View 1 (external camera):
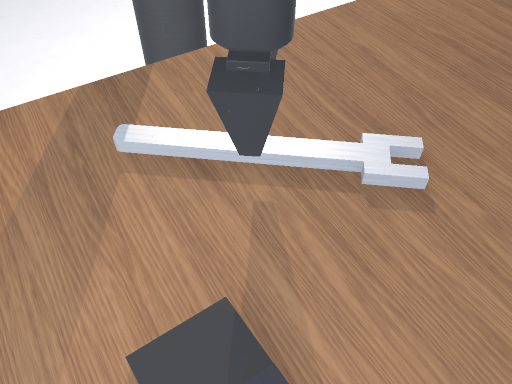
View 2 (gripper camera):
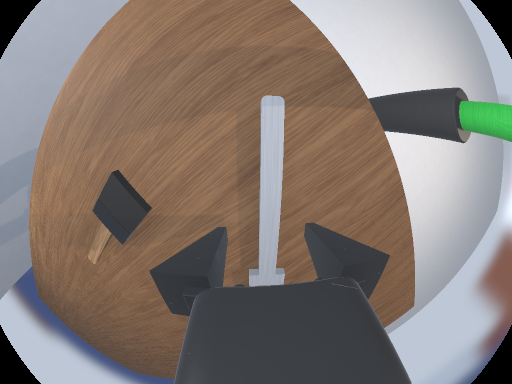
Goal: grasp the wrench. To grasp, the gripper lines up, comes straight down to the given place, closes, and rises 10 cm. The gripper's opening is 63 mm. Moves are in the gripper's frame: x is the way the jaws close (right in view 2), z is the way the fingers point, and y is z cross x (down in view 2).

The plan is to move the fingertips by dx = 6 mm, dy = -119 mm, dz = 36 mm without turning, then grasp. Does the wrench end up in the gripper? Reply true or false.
false
